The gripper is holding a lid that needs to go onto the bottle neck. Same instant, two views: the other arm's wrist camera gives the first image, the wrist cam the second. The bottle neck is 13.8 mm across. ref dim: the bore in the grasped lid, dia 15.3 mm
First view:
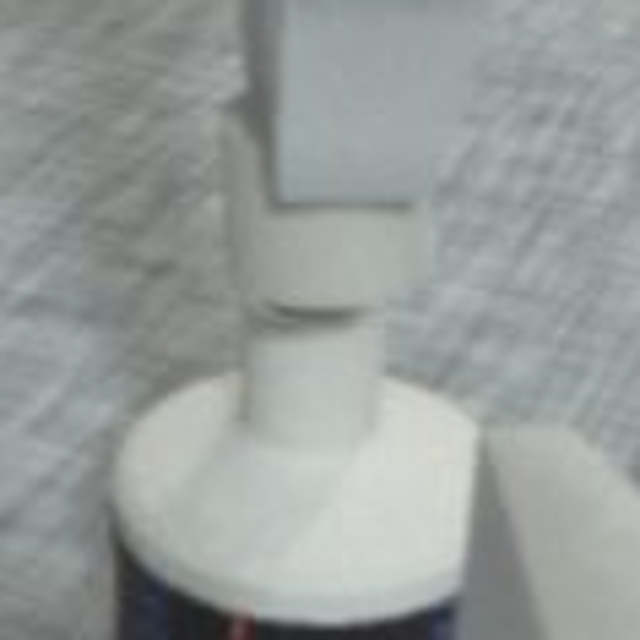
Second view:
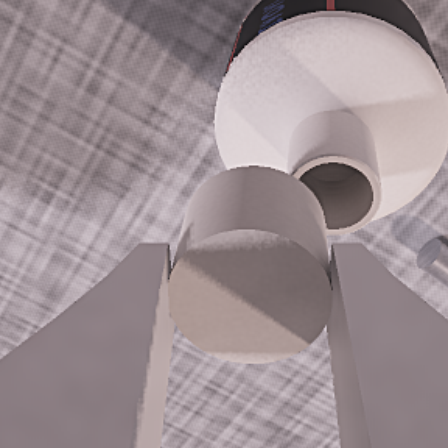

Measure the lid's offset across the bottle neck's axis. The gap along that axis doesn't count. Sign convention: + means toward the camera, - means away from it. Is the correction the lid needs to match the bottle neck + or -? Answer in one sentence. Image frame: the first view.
The correction is -.
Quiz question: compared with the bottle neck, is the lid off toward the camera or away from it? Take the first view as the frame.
Toward it
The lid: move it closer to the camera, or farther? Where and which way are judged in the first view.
Farther
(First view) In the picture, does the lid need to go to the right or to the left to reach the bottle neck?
It needs to go to the left.
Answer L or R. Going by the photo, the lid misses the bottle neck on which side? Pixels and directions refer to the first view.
R
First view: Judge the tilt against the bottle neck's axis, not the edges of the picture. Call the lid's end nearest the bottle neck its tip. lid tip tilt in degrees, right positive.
3.3
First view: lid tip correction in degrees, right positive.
-3.3
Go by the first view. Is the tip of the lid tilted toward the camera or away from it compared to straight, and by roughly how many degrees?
Toward the camera, 2.1°
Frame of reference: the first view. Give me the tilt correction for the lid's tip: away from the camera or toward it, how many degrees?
Away from the camera, 2.1°
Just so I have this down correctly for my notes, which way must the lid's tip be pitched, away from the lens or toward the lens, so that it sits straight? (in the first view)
Away
